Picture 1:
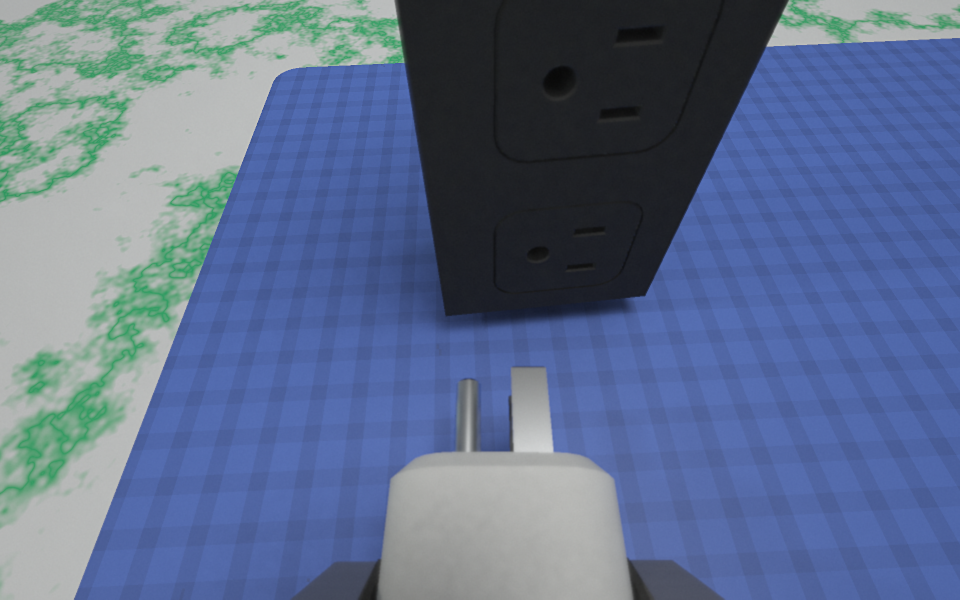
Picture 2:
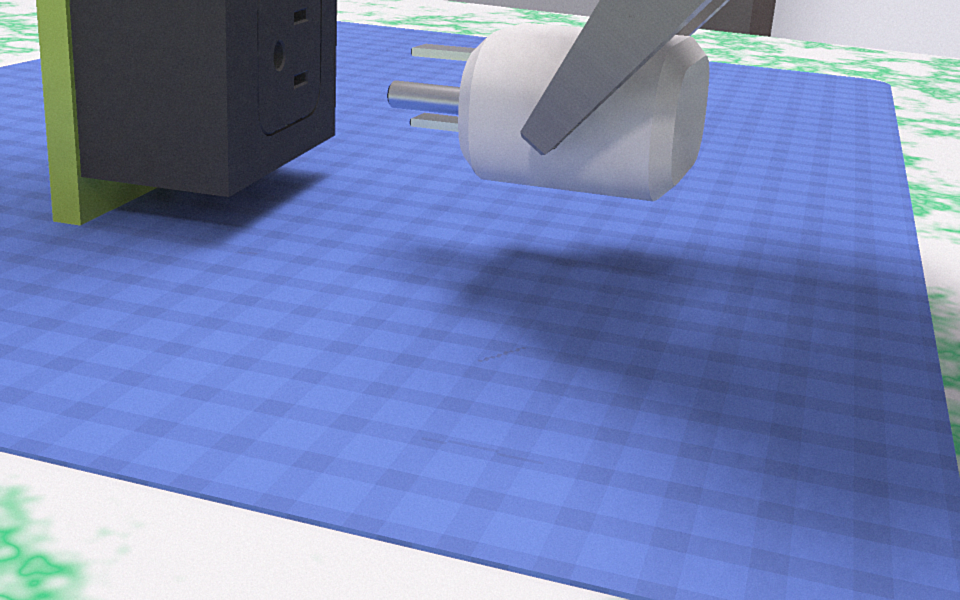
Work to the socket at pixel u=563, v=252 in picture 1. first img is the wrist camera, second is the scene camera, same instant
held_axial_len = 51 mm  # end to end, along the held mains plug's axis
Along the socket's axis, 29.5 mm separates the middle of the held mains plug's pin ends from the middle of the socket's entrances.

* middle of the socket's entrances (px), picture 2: [291, 51]
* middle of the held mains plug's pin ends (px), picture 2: [405, 88]
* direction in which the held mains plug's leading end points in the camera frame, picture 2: [-0.94, -0.15, 0.31]

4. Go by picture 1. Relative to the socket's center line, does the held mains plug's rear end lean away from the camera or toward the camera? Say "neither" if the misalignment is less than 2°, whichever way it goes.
toward

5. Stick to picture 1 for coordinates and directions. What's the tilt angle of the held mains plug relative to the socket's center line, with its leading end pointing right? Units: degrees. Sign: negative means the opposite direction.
6
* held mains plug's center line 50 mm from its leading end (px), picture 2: [683, 117]
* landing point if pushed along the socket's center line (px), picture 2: [251, 71]

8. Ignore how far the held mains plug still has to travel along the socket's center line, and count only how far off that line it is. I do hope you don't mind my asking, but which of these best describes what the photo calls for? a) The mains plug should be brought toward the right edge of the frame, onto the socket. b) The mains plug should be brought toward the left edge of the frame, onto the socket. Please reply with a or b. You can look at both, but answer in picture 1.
a
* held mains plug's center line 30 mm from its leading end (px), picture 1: [502, 561]
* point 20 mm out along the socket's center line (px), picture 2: [387, 61]
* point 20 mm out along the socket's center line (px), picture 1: [583, 327]
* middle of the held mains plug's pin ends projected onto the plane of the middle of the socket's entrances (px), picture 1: [482, 263]
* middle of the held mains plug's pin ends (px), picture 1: [499, 382]

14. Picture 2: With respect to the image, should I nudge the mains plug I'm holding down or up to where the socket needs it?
up

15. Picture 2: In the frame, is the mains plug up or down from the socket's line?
It's down from the line in the frame.
